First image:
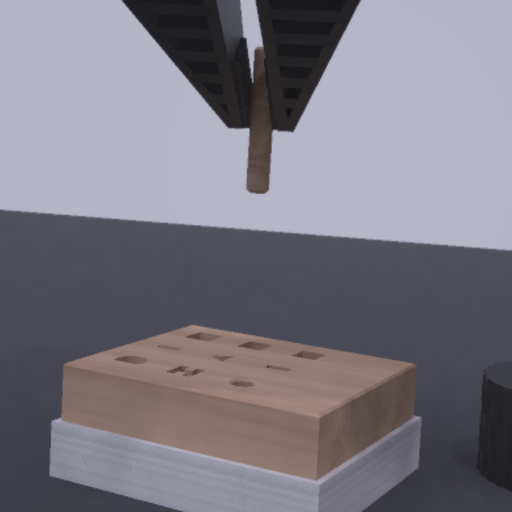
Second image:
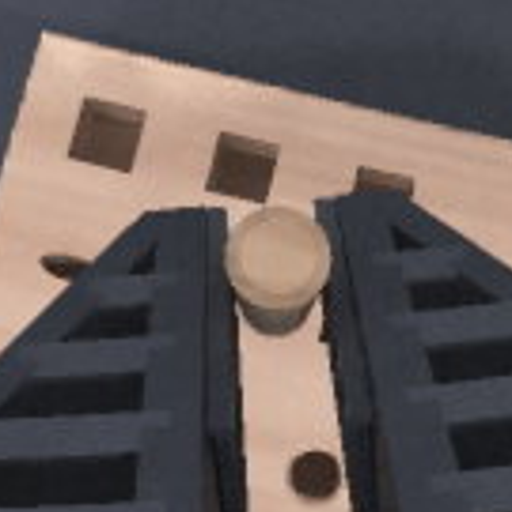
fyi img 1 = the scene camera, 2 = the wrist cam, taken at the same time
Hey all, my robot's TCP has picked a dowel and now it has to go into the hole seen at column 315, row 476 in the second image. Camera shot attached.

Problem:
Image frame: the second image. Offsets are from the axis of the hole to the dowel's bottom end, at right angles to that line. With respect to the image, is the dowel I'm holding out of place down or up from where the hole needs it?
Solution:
up
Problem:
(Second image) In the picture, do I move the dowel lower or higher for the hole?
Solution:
Move it lower in the picture.
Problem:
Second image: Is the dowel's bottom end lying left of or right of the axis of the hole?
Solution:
Left
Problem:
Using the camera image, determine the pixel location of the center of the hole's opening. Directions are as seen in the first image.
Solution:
[243, 382]
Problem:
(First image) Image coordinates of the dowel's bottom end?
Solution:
[257, 192]
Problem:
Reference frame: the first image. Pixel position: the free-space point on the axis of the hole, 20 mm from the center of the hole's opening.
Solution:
[247, 300]
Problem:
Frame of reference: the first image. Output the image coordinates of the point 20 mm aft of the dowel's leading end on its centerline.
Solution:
[262, 113]
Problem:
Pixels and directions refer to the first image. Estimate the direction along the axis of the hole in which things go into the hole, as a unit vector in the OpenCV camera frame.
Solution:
[-0.06, 1.00, 0.07]
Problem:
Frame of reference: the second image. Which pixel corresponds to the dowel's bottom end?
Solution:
[275, 302]
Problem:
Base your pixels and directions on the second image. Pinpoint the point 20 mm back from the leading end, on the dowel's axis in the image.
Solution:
[276, 282]
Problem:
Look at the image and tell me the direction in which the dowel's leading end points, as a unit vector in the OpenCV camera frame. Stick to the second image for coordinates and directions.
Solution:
[-0.05, 0.30, 0.95]
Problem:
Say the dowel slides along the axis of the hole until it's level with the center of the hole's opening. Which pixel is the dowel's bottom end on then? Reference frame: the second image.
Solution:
[279, 333]
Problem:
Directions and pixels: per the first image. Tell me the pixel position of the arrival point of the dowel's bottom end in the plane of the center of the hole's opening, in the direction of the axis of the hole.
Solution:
[248, 364]
